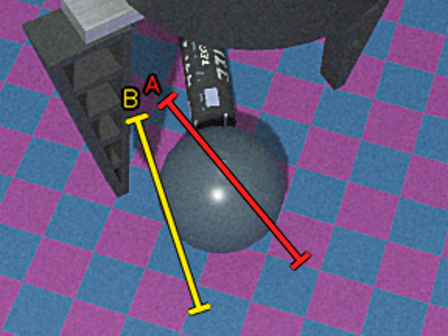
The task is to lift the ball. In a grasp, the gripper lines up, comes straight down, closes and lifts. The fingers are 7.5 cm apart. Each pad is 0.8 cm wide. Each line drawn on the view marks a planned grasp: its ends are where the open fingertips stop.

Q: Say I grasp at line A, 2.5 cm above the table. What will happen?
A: It's held firmly, and lifts cleanly.
